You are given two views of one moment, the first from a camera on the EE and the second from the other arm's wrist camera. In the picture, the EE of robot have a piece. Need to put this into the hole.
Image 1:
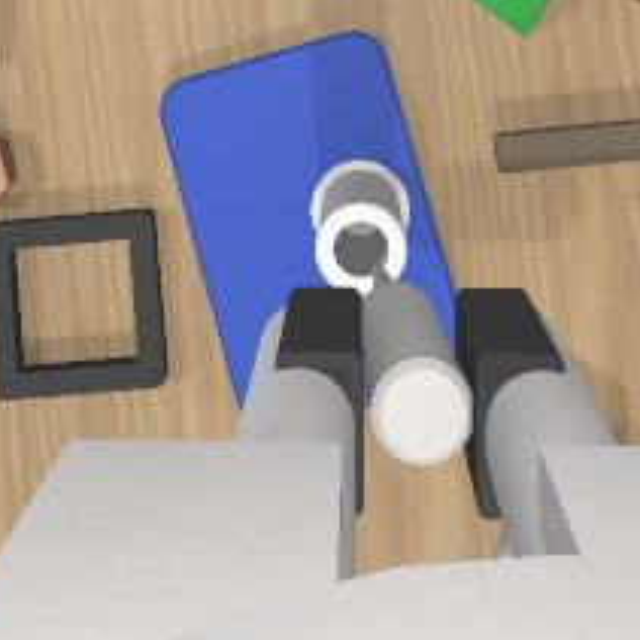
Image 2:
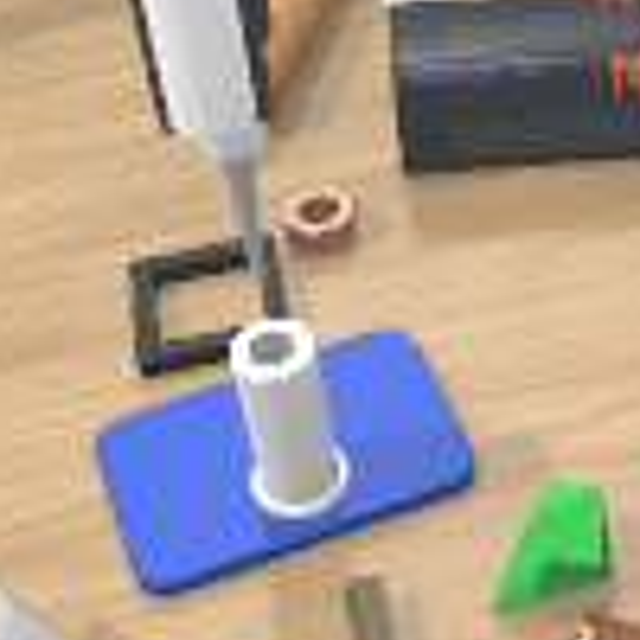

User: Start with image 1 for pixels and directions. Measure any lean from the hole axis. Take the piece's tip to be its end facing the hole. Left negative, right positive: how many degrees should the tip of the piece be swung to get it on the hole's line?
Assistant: 3°
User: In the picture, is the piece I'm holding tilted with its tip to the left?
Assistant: Yes
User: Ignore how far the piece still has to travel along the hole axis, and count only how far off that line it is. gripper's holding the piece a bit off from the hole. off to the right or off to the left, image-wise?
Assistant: to the right
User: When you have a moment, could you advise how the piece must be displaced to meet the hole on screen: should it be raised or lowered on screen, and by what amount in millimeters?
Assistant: Lowered, 0.9 mm
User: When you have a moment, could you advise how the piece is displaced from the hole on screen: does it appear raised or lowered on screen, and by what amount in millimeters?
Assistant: Raised, 0.9 mm
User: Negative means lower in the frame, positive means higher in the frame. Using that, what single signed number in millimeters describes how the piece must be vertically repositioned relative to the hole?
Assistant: -0.9 mm
